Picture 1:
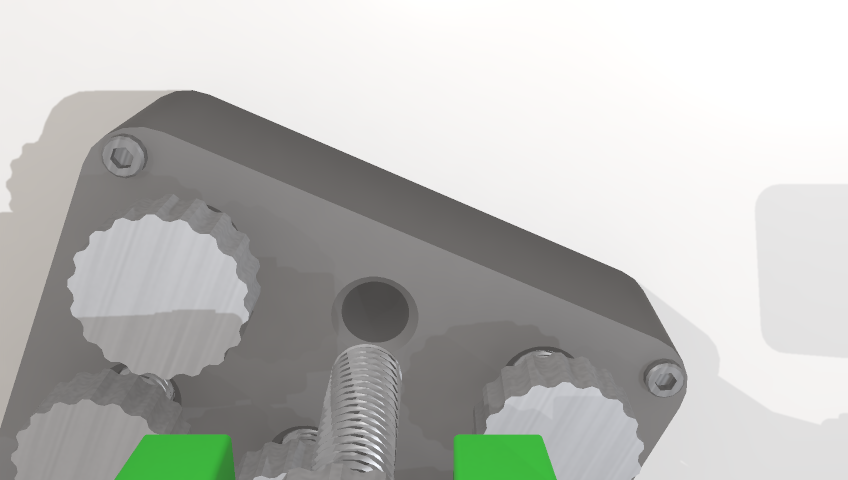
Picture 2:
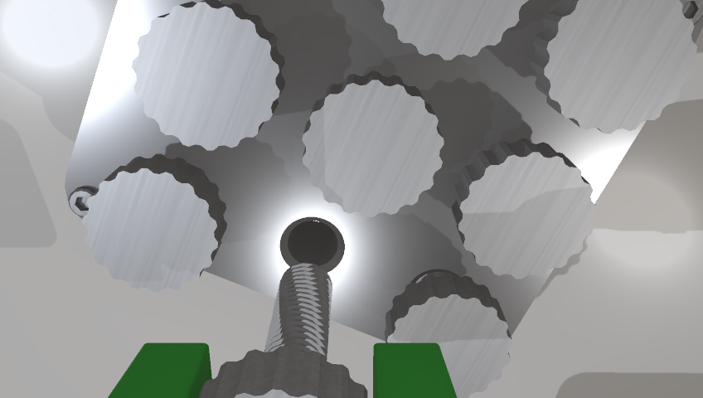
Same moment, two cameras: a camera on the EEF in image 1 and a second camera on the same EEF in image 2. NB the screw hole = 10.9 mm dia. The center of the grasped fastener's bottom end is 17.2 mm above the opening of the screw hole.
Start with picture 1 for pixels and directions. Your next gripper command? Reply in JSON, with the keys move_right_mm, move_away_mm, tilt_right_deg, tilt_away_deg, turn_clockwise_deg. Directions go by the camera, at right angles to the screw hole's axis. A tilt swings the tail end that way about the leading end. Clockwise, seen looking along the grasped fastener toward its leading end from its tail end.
{"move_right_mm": 0.0, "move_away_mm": -0.3, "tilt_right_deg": 0, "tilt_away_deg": 0, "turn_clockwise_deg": 0}
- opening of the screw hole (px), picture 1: (374, 316)
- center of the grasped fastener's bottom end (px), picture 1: (367, 372)
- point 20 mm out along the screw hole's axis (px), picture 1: (365, 381)
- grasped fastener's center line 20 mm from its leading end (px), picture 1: (354, 457)
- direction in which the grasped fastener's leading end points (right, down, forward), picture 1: [0.01, -0.36, 0.93]
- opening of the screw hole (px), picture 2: (312, 246)
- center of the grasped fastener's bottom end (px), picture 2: (306, 284)
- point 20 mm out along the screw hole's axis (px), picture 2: (305, 293)
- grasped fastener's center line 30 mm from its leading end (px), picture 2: (291, 385)
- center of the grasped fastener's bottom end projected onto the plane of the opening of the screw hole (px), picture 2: (312, 245)
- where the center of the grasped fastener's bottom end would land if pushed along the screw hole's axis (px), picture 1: (374, 318)
